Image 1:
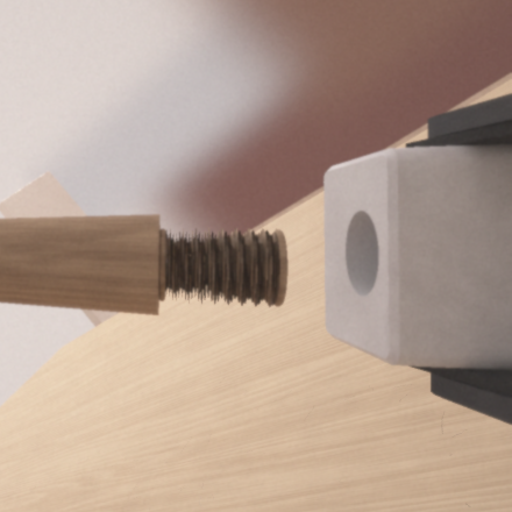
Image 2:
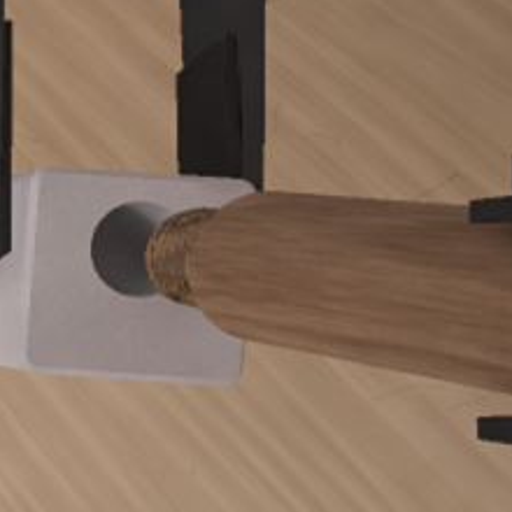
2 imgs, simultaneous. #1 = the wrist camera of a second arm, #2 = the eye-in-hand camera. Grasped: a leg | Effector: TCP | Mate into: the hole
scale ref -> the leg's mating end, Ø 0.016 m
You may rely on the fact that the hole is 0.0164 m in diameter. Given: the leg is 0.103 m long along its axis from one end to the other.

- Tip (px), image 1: (281, 268)
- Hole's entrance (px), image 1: (361, 253)
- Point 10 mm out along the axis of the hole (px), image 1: (303, 253)
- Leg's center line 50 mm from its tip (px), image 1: (33, 261)
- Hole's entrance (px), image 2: (139, 249)
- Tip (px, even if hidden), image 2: (194, 256)
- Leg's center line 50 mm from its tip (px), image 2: (379, 282)
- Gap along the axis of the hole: 13.6 mm
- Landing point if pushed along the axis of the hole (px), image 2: (156, 258)
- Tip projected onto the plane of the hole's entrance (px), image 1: (358, 268)
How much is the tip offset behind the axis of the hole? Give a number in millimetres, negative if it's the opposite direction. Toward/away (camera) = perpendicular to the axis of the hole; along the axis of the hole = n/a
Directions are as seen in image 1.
+1.5
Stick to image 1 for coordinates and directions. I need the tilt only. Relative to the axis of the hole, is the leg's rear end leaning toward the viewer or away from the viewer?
Away
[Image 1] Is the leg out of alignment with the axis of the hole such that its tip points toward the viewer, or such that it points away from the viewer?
Toward
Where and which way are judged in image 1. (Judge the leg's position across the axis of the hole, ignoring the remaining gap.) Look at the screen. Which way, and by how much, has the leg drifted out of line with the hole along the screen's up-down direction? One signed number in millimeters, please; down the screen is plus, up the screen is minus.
+2.9 mm
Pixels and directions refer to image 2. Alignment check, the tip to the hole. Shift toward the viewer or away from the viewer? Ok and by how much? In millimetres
Toward, 2.8 mm
